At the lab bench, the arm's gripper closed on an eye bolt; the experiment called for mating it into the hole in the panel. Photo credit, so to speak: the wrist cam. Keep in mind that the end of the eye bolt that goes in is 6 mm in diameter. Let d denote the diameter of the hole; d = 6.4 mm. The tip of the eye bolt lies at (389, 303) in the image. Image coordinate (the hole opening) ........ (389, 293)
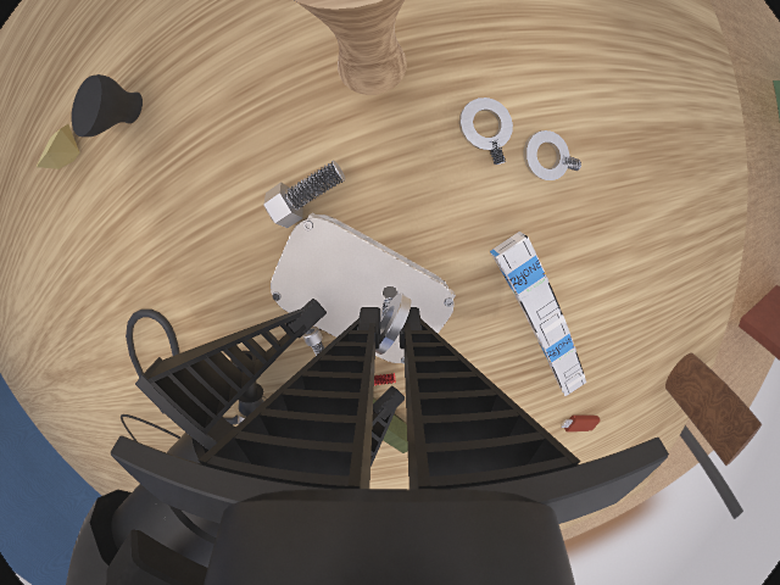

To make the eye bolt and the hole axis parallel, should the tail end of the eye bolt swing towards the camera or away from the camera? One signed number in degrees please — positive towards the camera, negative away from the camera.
-5
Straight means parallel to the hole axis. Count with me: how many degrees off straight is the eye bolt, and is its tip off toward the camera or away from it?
5 degrees, away from the camera.
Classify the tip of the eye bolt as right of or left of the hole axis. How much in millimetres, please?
0 mm
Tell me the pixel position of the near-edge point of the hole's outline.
(390, 286)
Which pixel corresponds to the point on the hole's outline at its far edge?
(389, 300)
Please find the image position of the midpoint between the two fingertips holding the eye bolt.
(389, 315)
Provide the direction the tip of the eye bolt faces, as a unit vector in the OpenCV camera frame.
[0.00, -0.34, 0.94]
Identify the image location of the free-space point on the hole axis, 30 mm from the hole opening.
(389, 330)
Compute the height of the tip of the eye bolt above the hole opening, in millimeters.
10
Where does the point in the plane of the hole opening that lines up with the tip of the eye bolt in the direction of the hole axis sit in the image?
(390, 293)
